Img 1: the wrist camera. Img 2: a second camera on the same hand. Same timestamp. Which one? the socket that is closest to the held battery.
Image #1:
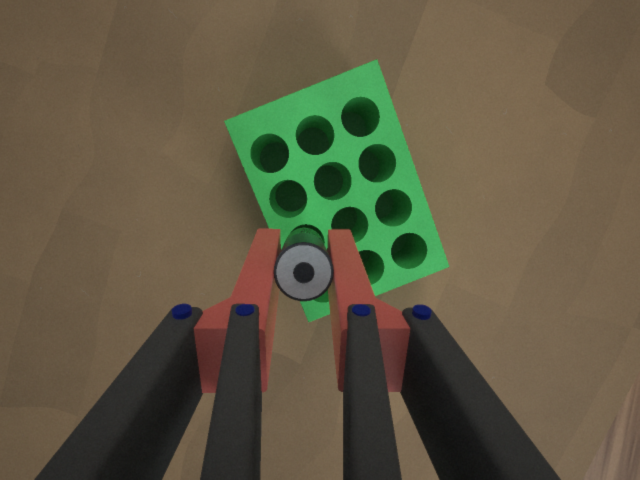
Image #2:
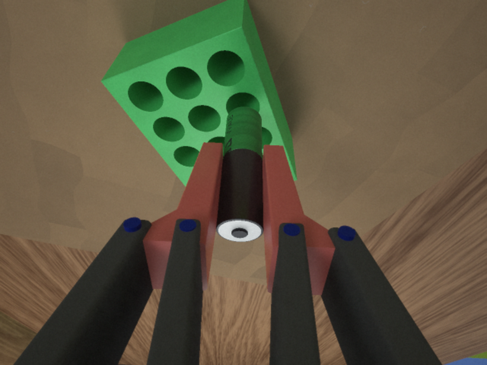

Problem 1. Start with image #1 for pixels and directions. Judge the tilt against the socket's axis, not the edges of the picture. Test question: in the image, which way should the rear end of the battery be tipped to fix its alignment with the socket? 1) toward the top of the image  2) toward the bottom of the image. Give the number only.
2
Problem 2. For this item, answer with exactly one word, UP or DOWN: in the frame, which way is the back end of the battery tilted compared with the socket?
UP
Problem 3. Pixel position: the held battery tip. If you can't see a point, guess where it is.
(304, 247)
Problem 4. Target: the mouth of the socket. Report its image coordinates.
(306, 242)
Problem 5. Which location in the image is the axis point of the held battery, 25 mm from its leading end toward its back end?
(304, 254)
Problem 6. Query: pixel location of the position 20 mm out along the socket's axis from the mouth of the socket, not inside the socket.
(306, 249)
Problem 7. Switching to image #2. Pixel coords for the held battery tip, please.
(244, 120)
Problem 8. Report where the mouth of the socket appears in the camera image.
(242, 107)
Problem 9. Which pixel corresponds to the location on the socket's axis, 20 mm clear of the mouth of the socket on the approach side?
(241, 130)
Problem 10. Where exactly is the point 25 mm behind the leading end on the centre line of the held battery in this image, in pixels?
(242, 155)
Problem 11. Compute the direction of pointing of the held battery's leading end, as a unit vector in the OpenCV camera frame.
[0.03, -0.79, 0.62]
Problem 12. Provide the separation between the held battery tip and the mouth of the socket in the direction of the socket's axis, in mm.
11.9
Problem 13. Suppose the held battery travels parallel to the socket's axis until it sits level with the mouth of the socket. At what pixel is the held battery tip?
(244, 107)
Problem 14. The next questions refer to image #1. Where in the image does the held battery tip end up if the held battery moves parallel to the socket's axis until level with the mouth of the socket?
(304, 243)
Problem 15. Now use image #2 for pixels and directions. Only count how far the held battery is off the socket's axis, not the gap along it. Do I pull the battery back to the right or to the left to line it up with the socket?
left
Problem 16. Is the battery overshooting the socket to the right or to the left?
right
